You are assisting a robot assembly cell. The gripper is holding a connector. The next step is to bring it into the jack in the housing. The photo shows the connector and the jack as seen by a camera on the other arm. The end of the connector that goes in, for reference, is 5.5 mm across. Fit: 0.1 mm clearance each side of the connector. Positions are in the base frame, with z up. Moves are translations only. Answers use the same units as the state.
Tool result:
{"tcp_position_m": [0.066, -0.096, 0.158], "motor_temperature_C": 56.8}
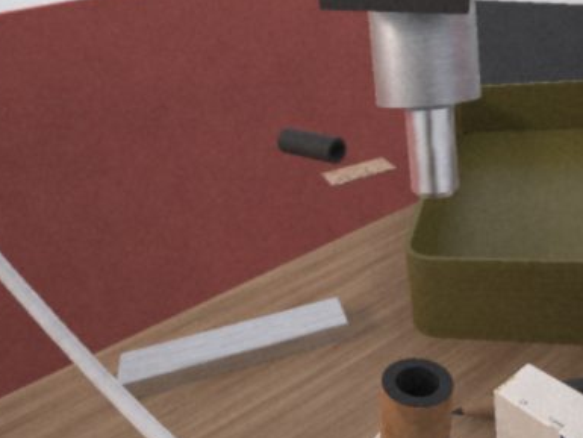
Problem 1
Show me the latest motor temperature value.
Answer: 56.8 C
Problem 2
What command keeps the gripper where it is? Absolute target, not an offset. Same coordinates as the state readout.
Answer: [0.066, -0.096, 0.158]
